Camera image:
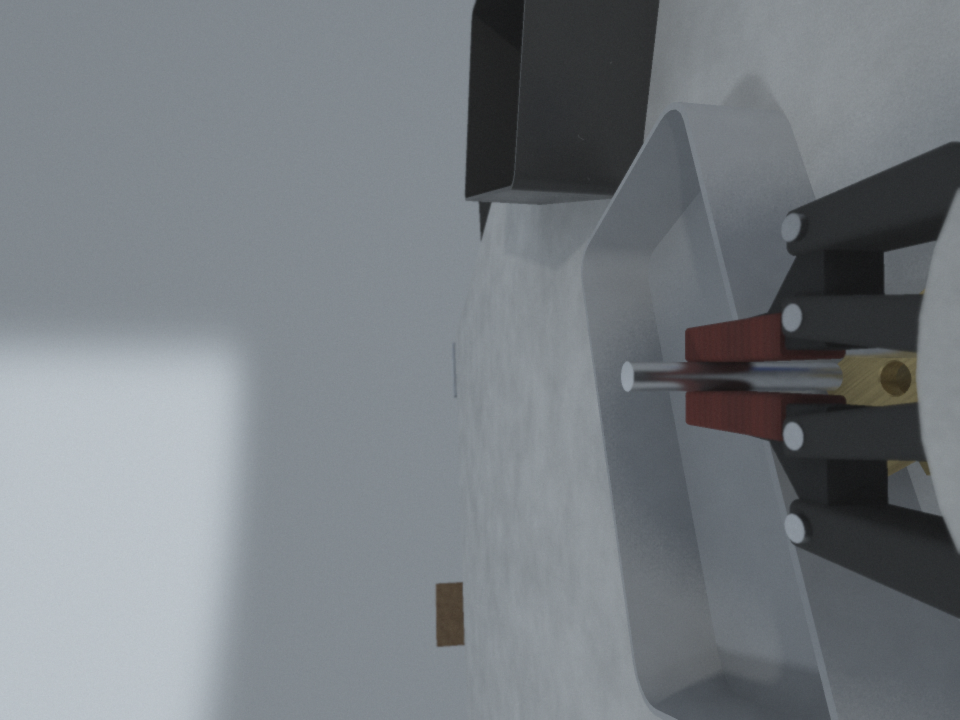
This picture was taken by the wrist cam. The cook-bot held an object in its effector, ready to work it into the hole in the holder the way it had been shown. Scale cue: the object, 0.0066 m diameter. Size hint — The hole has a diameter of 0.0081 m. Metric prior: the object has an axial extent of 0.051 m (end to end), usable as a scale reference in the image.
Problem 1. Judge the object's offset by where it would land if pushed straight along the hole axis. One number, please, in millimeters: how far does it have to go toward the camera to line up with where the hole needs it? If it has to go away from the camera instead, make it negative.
+0.9 mm
